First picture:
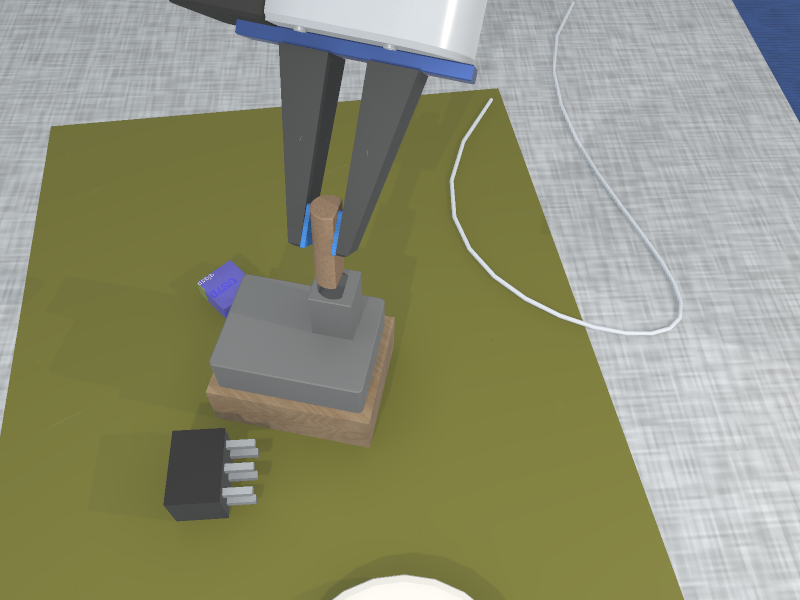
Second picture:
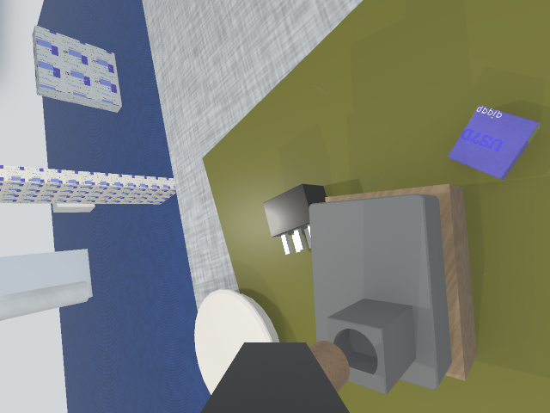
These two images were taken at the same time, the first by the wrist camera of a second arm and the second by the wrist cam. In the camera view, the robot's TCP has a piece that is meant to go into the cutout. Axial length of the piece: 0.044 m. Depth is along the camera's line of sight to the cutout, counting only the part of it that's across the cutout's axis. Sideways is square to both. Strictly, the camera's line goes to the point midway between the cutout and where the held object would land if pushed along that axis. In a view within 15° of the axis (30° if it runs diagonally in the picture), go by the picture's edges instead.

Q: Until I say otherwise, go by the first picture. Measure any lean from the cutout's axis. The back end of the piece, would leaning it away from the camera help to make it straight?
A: No
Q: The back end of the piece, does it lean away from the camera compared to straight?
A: Yes
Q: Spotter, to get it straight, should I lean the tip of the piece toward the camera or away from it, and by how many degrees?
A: Away from the camera, 4°
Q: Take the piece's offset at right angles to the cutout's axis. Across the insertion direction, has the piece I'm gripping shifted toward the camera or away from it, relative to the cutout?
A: It has shifted toward the camera.
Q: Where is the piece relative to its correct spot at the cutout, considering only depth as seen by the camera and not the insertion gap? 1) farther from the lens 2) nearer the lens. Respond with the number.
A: 2
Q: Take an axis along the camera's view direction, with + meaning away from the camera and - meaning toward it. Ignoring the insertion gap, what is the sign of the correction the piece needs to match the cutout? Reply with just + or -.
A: +
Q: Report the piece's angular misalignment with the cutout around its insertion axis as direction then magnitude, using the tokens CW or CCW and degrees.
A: CW 4
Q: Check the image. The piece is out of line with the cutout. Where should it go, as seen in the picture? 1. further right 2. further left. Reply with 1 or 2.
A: 1
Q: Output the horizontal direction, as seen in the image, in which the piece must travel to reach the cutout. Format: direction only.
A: right
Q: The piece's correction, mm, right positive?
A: 1.1 mm
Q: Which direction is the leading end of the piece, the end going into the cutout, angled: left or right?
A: left
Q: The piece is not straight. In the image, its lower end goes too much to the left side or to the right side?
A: left
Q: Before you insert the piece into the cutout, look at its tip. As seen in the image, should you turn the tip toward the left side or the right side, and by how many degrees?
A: The right side, 2 degrees
